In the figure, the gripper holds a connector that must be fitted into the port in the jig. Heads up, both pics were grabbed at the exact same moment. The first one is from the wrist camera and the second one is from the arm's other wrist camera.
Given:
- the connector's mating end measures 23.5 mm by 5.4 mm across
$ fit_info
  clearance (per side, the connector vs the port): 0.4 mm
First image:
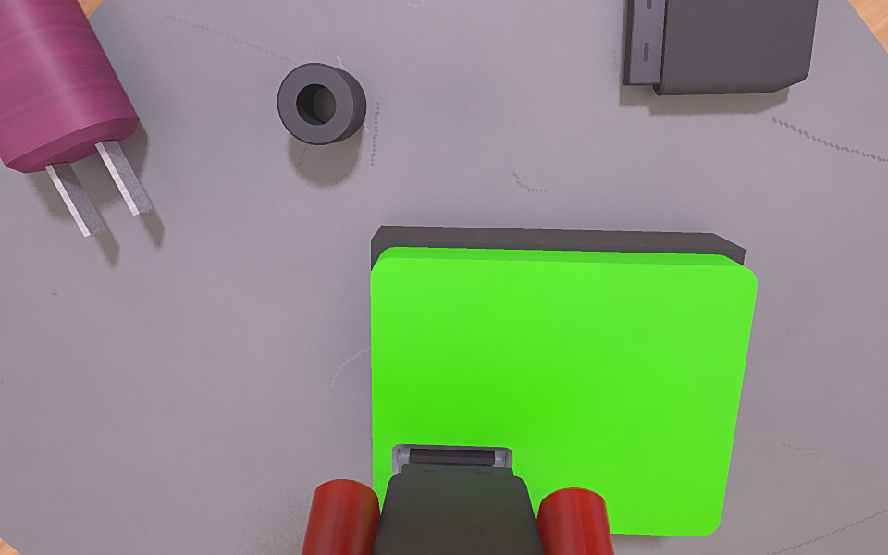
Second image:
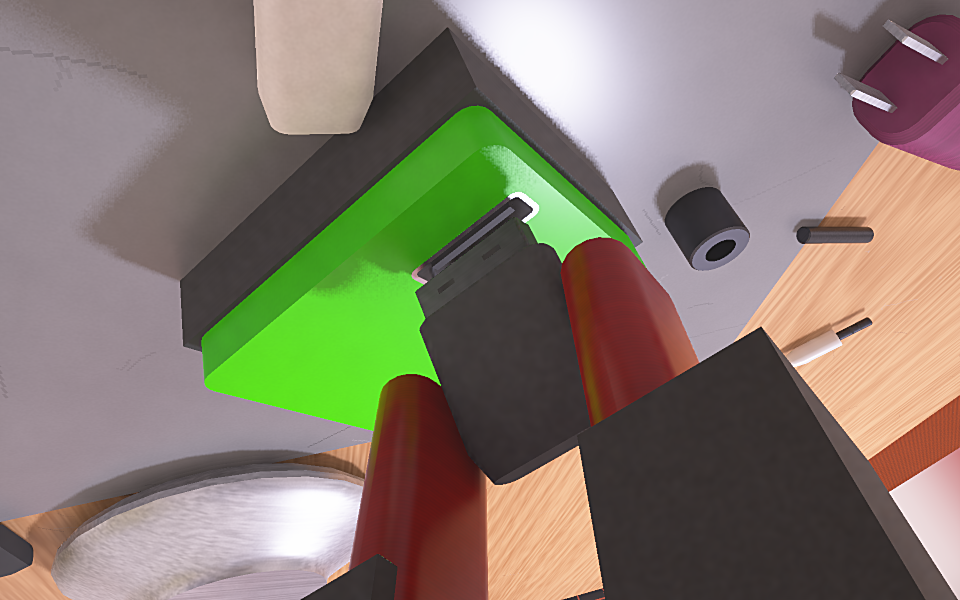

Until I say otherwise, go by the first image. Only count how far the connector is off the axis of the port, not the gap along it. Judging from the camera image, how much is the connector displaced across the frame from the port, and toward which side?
1 mm toward the right

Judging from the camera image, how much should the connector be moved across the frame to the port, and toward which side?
1 mm toward the left

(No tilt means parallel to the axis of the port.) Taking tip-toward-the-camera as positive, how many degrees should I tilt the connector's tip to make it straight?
9 degrees

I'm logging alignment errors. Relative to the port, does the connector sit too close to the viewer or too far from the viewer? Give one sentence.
It sits too far from the viewer.

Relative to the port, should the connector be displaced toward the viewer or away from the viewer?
Toward the viewer

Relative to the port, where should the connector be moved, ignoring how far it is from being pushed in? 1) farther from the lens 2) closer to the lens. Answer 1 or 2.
2
